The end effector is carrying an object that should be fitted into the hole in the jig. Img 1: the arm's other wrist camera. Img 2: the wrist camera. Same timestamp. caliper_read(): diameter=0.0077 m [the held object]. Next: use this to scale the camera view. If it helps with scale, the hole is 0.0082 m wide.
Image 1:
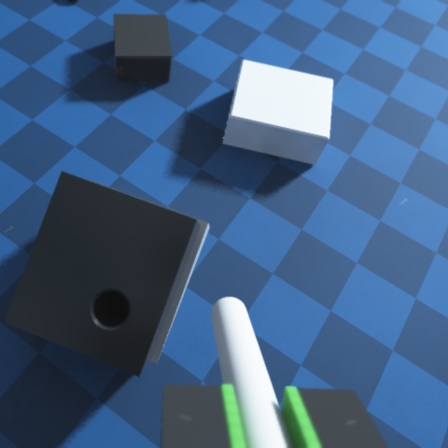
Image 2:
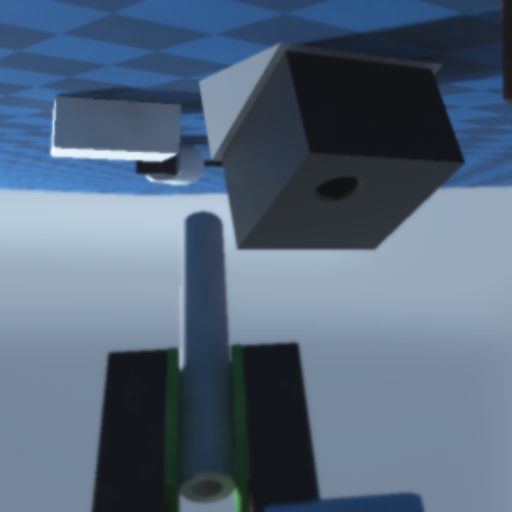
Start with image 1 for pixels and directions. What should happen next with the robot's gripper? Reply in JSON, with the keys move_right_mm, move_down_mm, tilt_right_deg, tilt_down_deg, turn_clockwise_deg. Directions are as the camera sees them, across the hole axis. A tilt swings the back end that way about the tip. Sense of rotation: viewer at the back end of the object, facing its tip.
{"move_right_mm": -26.9, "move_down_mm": -0.2, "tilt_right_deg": -5, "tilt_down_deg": -21, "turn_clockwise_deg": 0}

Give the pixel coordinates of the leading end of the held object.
(228, 313)

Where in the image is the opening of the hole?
(110, 309)

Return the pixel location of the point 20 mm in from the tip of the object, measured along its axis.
(242, 366)

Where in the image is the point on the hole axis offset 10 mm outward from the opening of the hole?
(99, 314)

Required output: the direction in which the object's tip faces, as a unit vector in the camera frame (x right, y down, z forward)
[0.00, -0.29, 0.96]

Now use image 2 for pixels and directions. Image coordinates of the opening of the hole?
(338, 189)

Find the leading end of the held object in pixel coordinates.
(202, 226)

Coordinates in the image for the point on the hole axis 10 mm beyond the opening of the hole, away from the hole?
(349, 235)

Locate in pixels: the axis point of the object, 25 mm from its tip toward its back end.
(204, 332)

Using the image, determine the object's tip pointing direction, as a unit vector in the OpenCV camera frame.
[-0.11, -0.59, 0.80]

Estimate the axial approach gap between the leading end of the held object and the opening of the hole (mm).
3.8 mm

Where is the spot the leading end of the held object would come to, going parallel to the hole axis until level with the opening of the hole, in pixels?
(200, 208)

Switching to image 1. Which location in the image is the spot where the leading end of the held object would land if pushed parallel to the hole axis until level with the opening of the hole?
(228, 311)
